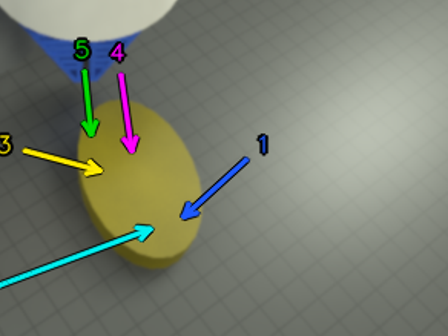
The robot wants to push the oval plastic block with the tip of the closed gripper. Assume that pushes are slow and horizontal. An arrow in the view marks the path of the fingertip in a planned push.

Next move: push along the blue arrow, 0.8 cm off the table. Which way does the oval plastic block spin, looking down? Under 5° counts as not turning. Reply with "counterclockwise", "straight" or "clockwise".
clockwise
